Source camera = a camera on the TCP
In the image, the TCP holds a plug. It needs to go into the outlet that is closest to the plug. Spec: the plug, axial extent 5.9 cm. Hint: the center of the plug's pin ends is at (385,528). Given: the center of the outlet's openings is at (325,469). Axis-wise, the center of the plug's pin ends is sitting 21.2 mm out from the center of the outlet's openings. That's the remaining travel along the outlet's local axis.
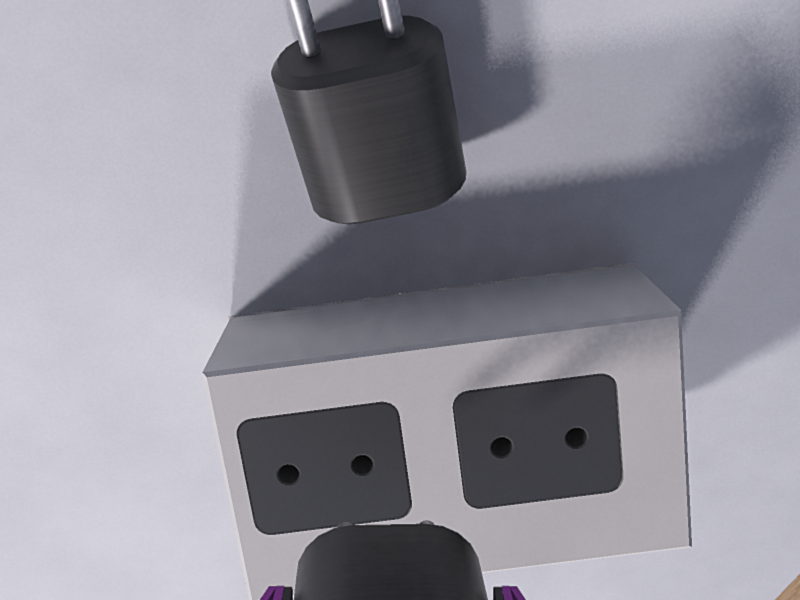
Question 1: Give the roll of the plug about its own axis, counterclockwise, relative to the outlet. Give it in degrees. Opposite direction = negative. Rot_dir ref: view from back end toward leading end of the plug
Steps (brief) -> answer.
Across its leading end, its midline runs from (336,529) to (435,527)
Matched to the outlet, that would run from (336,535) to (434,521)
So it's rolled about 8° clockwise
Answer: -8
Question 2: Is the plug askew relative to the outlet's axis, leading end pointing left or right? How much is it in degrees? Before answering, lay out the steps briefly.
Leading end at (385,528)
20 mm back along its center line: (388,576)
If it were straight, that would be at (386,576)
The difference has a component of 2.3 px right
At about 4.67 px/mm, that's 2.3 / 4.67 = 0.5 mm
Its back end leans asin(0.5 / 20) = 1° that way, so its leading end points left
Answer: 1° left
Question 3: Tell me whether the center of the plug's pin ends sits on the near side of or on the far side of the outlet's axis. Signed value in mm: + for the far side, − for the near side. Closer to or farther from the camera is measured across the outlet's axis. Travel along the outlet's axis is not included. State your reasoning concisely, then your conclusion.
Leading end at (385,528), outlet at (325,469)
Gap along the axis ≈ 21.2 mm
Pushed straight in, it lands at (385,485)
Its miss has a component of 12.8 px to the far side
Scale that way ≈ 3.55 px/mm
Offset = 12.8 / 3.55 = 3.6 mm
Answer: +3.6
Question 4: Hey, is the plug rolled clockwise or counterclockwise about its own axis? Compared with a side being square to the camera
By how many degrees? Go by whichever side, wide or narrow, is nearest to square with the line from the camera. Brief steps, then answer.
Across its leading end, its midline runs from (336,529) to (435,527)
Square to the camera, that would run from (336,531) to (435,525)
So it's rolled about 3° clockwise
Answer: 3° clockwise
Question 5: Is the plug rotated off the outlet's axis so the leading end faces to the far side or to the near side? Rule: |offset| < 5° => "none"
none
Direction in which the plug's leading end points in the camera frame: [-0.04, -0.29, 0.96]
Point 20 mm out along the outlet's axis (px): (320,508)
